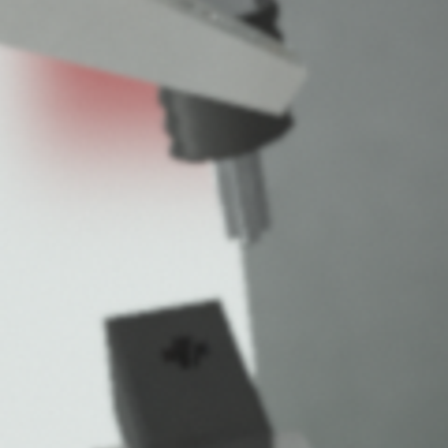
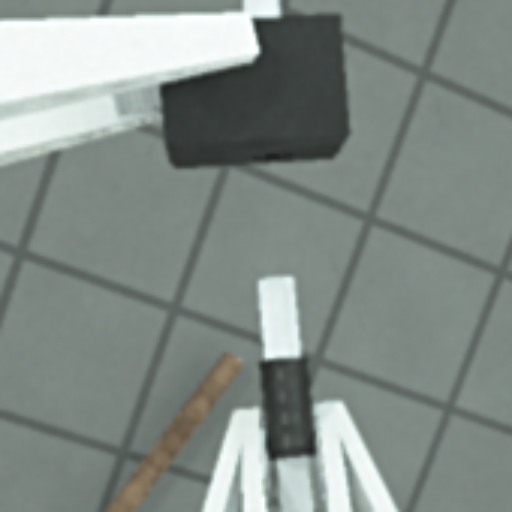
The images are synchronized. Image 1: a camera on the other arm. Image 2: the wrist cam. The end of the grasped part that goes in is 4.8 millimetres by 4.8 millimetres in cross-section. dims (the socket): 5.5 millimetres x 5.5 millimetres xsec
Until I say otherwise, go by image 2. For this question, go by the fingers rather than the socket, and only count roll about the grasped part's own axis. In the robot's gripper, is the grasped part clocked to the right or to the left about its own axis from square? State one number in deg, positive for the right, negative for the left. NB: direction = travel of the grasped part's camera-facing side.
0.0
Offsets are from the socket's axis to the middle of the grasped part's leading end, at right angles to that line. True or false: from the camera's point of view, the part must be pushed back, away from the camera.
False
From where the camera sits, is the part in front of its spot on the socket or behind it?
behind
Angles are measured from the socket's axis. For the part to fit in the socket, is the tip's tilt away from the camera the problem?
Yes
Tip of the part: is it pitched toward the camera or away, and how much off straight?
Away, 7.3°
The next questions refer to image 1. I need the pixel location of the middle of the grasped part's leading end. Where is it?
[247, 231]
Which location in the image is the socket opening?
[186, 352]
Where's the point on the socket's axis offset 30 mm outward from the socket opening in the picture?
[173, 117]
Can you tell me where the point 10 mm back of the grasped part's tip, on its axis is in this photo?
[233, 151]
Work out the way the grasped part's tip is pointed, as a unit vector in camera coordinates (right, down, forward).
[0.11, 0.67, 0.74]
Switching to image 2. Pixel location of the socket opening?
[274, 156]
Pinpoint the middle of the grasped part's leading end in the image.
[275, 279]
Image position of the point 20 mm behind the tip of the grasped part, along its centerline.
[289, 420]
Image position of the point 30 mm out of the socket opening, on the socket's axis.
[293, 380]
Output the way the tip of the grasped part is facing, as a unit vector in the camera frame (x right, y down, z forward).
[-0.10, -0.99, 0.04]
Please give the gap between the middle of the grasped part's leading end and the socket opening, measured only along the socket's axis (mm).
15.9
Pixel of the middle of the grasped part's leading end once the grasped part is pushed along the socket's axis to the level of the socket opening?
[265, 165]
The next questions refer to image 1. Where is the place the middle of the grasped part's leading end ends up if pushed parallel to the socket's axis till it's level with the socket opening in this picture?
[248, 346]
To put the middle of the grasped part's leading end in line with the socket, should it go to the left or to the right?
left
